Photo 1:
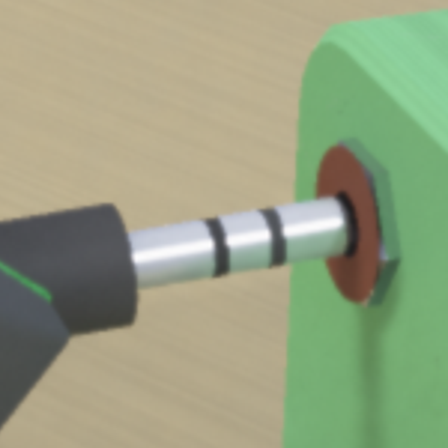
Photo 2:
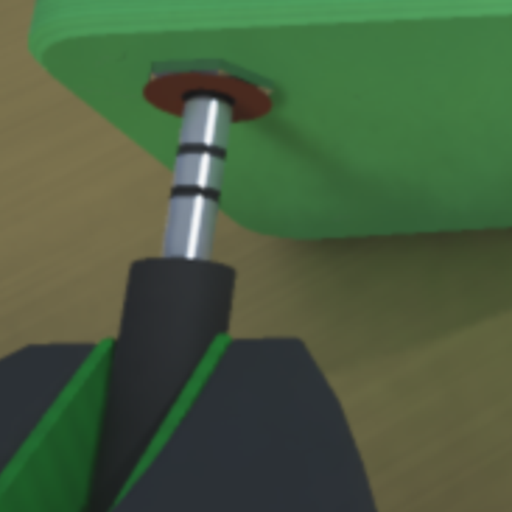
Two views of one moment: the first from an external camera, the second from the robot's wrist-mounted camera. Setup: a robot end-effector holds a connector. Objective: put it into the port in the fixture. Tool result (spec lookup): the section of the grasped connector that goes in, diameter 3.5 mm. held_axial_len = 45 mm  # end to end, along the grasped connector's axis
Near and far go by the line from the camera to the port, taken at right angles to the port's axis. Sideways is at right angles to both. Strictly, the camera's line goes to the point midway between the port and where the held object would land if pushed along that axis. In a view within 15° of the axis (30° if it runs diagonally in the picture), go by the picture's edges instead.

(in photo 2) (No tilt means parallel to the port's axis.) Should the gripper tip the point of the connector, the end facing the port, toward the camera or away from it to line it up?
Away from it

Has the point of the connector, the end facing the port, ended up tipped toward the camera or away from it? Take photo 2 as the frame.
Toward the camera
